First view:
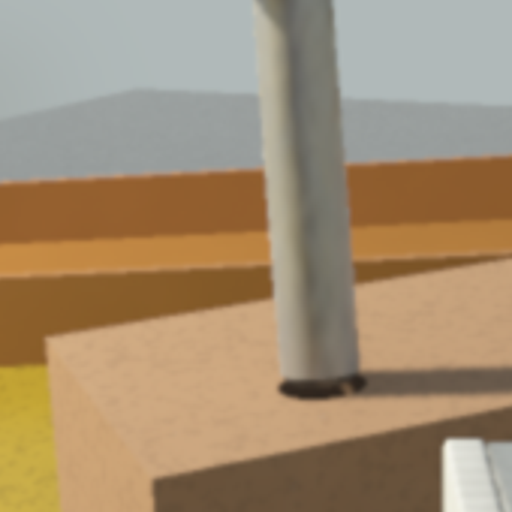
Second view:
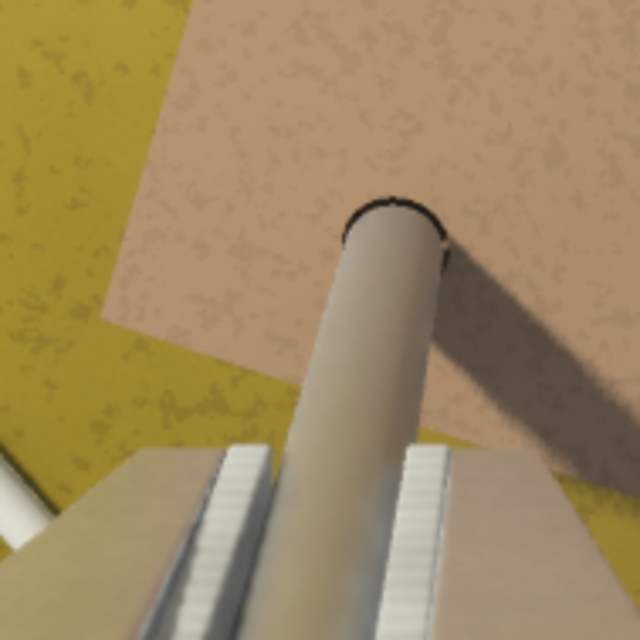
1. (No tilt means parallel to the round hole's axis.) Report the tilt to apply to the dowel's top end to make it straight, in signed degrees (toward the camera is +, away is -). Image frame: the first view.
+6°
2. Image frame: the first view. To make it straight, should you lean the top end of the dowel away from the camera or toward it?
toward
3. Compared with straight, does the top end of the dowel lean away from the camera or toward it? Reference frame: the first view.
away
